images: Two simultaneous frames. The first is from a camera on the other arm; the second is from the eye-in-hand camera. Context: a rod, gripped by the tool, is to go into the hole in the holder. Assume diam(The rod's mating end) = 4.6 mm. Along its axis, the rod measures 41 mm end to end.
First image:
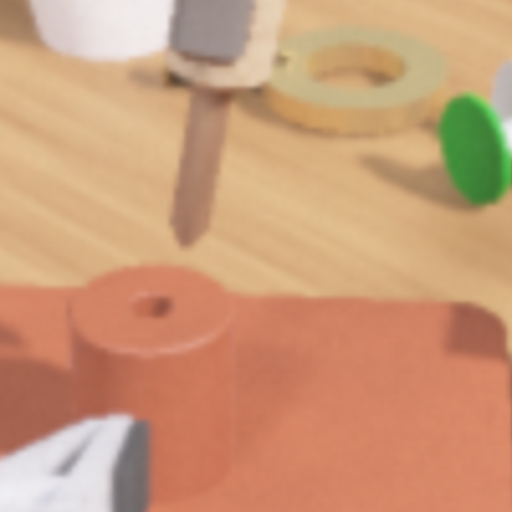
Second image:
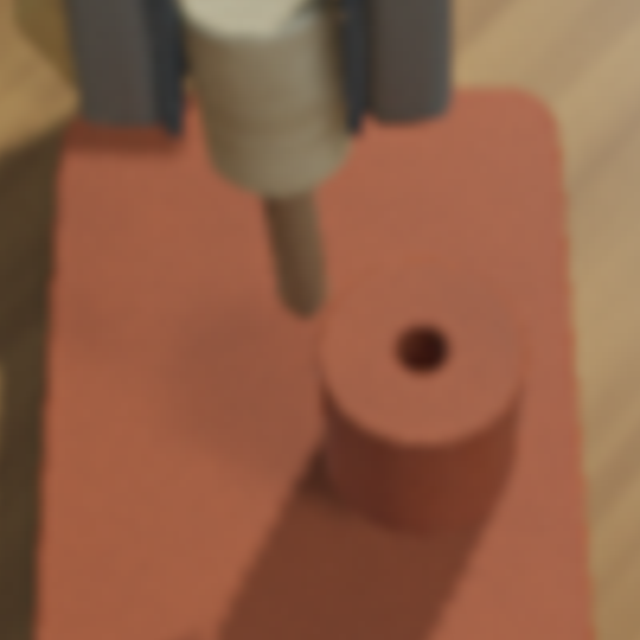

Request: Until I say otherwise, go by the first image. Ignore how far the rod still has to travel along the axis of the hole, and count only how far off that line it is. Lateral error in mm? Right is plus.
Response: 4.1 mm
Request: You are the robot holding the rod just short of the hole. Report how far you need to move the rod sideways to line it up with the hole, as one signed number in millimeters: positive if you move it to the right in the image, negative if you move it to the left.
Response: -4.1 mm
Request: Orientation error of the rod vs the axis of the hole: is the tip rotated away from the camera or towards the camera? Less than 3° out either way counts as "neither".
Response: neither
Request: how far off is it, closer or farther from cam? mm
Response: farther, 9.7 mm
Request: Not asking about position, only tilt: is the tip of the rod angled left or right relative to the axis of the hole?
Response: left
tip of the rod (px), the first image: (185, 245)
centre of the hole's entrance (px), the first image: (151, 305)
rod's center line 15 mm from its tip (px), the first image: (205, 129)
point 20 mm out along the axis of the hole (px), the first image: (145, 148)
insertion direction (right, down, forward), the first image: [-0.02, 0.86, 0.51]
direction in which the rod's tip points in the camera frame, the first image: [-0.19, 0.87, 0.46]
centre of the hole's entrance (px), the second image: (422, 349)
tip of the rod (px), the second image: (306, 312)
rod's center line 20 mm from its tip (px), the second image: (283, 164)
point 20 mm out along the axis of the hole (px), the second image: (422, 237)
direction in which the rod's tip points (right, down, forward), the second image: [0.06, 0.58, 0.81]
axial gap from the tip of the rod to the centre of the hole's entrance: 2.0 mm
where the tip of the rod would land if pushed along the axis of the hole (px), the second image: (307, 323)
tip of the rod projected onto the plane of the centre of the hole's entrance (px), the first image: (186, 259)
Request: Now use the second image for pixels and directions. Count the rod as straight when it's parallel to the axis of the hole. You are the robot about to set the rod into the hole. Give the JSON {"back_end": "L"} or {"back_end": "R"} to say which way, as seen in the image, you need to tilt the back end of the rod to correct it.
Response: {"back_end": "R"}
